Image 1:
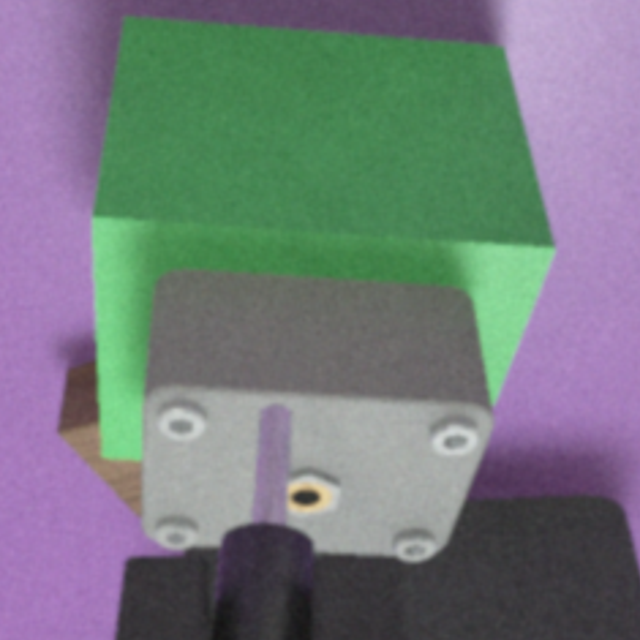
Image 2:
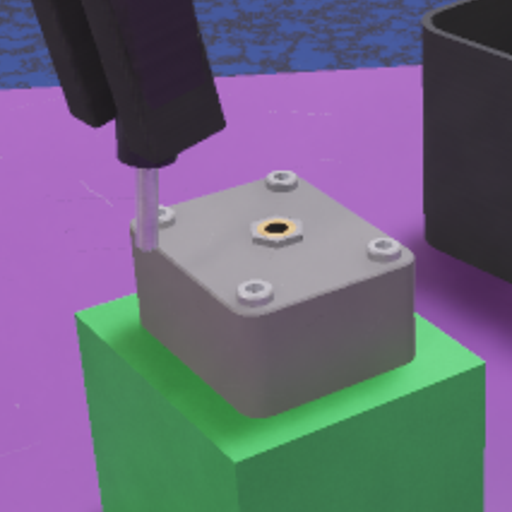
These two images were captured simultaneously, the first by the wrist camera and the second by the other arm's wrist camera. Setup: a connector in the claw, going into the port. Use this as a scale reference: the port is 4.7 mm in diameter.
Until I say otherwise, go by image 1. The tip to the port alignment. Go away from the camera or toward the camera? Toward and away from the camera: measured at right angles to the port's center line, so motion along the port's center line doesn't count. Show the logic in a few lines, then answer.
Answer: Image 1: tip at (276, 410), port at (305, 497)
Image 2: tip at (147, 247), port at (276, 228)
Let g be the gap along the axis, d the offset away from image 1's camera, and s the offset to the right in image 1
s ≈ -3.7 mm
In image 1 it looks -10.5 mm out along the axis: 0.83 g + 0.56 d + 0.01 s = -10.5
In image 2 it looks -23.1 mm across the axis (right is positive): 0.81 d - 0.59 s = -23.1
Solving: g = 8.5 mm, d = -31.2 mm
Final answer: away

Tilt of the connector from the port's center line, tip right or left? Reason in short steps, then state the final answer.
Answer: Tip at (276, 410)
20 mm back along its center line: (266, 561)
If it were straight, that would be at (277, 555)
The difference has a component of 11.1 px left
At about 9.22 px/mm, that's 11.1 / 9.22 = 1.2 mm
Its tail end leans asin(1.2 / 20) = 3° that way, so its tip points right
Final answer: right

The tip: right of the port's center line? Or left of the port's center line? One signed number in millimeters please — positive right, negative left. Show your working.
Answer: Tip at (276, 410), port at (305, 497)
Gap along the axis ≈ 8.5 mm
Pushed straight in, it lands at (276, 357)
Its miss has a component of 26.9 px left
Scale that way ≈ 7.35 px/mm
Offset = 26.9 / 7.35 = 3.7 mm
Final answer: -3.7

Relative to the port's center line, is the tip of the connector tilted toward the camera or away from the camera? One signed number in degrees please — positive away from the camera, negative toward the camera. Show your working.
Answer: Tip at (276, 410)
20 mm back along its center line: (266, 561)
If it were straight, that would be at (277, 555)
The difference has a component of 7.0 px away from the camera
At about 4.8 px/mm, that's 7.0 / 4.8 = 1.5 mm
Its tail end leans asin(1.5 / 20) = 4° that way, so its tip points toward the camera
Final answer: -4
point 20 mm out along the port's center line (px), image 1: (309, 620)
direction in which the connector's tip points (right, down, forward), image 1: [0.06, -0.80, 0.59]
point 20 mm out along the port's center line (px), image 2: (270, 134)
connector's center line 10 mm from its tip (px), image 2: (147, 197)
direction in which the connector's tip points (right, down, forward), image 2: [-0.12, 0.85, 0.51]
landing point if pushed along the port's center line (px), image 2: (151, 288)
